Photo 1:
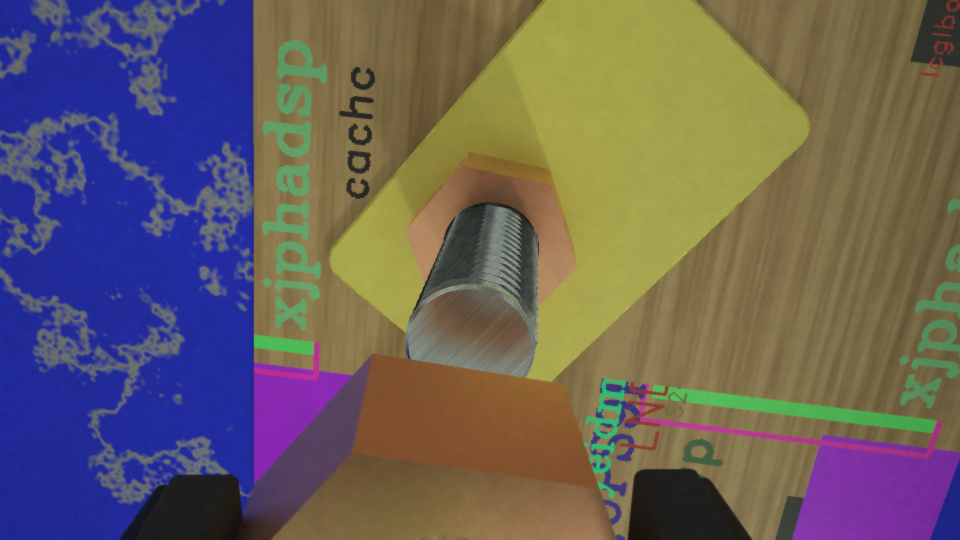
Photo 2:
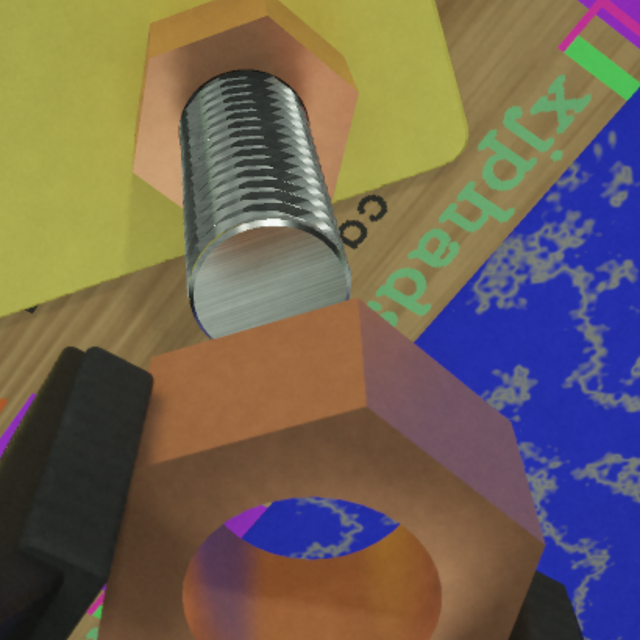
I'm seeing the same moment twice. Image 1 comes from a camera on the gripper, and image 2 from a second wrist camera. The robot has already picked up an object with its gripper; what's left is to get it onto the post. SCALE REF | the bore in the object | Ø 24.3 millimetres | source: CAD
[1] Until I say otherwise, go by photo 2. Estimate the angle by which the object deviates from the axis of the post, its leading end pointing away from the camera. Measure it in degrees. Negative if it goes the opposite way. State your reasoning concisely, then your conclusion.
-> If it were straight, the object would be seen about 40° from end-on
It's seen about 36° from end-on
Its rear end leans 40 - 36 = 4° toward the camera, so its leading end points away from the camera
Answer: 4
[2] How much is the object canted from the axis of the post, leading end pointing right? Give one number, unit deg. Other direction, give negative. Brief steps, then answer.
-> Leading end at (311, 472)
20 mm back along its center line: (311, 598)
If it were straight, that would be at (335, 607)
The difference has a component of 21.5 px left
At about 10.6 px/mm, that's 21.5 / 10.6 = 2.0 mm
Its rear end leans asin(2.0 / 20) = 6° that way, so its leading end points right
Answer: 6
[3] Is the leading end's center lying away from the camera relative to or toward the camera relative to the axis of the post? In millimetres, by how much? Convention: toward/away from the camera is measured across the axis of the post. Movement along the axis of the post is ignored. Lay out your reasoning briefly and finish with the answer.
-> Photo 2: leading end at (311, 472), post at (270, 294)
Photo 1: leading end at (439, 507), post at (469, 347)
Let g be the gap along the axis, d the offset away from photo 2's camera, and s the offset to the right in photo 2
s ≈ 1.3 mm
In photo 2 it looks 20.0 mm out along the axis: 0.51 g + 0.86 d - 0.01 s = 20.0
In photo 1 it looks 19.9 mm out along the axis: 0.43 g - 0.59 d + 0.69 s = 19.9
Solving: g = 42.0 mm, d = -1.6 mm
Answer: Toward, 1.6 mm
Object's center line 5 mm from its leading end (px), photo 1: (439, 535)
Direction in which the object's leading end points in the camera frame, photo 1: [-0.05, -0.32, 0.95]
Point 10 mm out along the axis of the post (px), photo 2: (276, 332)
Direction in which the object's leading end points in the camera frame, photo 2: [0.02, -0.48, 0.88]
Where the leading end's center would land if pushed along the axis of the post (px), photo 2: (278, 282)
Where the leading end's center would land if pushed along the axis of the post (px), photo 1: (469, 358)
